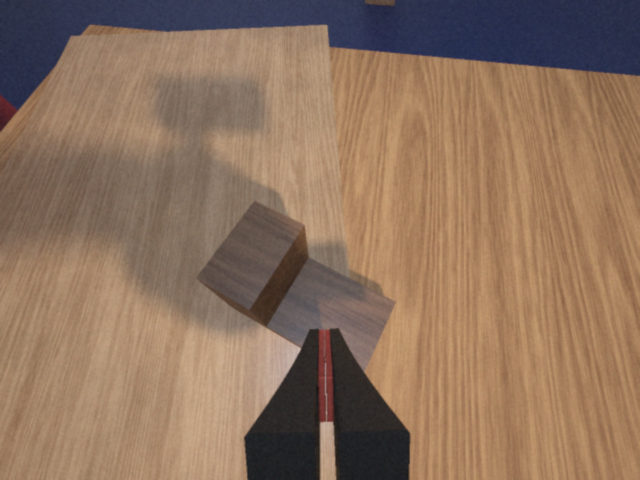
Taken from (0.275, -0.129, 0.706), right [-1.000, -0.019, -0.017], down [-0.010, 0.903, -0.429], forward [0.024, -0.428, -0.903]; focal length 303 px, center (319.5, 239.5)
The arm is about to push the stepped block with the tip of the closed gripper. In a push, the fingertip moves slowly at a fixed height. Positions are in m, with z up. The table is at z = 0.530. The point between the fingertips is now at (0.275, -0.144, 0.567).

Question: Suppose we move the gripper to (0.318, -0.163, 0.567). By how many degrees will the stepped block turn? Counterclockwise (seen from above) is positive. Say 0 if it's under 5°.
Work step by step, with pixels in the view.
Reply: The push goes from (324, 346) to (233, 301).
In the view, it goes mostly left.
The center of mass is at (287, 287). Projected to the push's height, it's at (283, 276).
The push's line passes below the center of mass.
Pushing left, below the center of mass, turns it clockwise.
Answer: -30

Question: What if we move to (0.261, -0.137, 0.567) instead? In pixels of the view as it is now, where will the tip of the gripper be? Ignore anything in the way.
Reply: (358, 363)

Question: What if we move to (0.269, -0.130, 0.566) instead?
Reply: (339, 381)

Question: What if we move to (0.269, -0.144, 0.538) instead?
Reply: (337, 353)
